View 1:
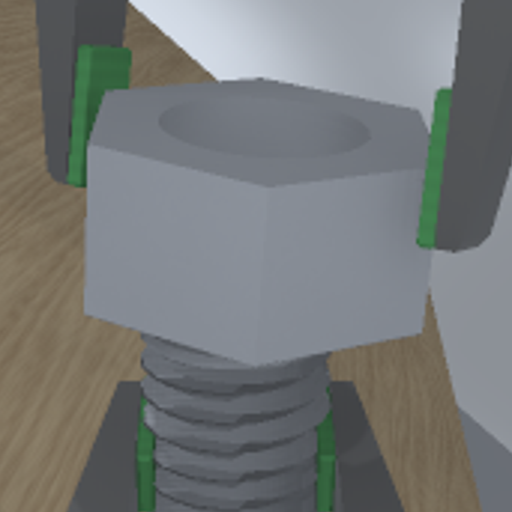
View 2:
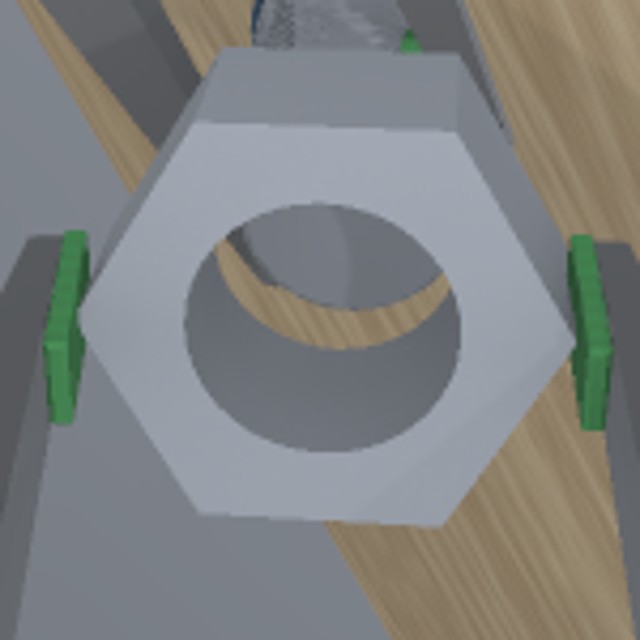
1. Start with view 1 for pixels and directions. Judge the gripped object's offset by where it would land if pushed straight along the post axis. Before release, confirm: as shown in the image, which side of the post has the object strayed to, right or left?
Right
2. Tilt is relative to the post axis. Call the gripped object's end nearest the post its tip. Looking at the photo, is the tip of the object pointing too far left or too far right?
It's pointing too far left.
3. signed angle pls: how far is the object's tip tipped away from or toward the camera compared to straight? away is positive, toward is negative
+2°
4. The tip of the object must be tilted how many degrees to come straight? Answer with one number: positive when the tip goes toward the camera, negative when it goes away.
+2°
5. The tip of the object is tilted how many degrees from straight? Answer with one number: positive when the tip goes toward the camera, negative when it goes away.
-2°
